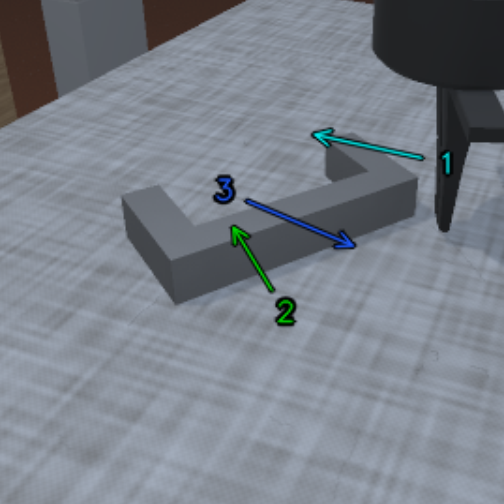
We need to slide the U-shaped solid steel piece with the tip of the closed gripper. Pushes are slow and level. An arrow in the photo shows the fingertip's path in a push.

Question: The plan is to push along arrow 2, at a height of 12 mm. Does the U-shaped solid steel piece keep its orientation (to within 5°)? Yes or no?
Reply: No
